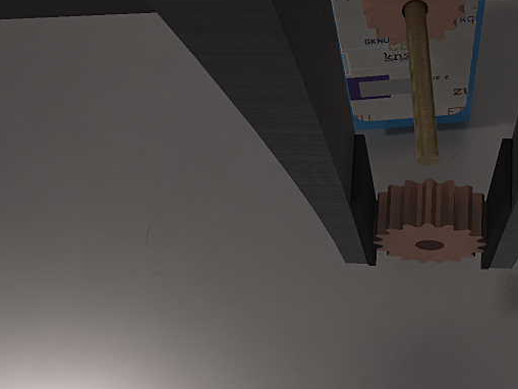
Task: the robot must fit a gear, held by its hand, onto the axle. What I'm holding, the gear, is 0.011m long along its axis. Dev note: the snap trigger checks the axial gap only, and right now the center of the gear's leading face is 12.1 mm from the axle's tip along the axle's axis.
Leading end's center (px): (431, 204)
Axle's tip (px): (428, 160)
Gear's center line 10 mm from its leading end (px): (429, 243)
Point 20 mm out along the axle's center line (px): (435, 234)
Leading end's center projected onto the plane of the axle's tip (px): (427, 159)

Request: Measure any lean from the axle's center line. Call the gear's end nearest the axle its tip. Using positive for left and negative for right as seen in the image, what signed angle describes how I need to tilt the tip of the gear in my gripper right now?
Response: 7°

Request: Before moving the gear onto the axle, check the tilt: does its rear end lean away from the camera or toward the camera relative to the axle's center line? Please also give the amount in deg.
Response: Away, 2°
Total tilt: 7°
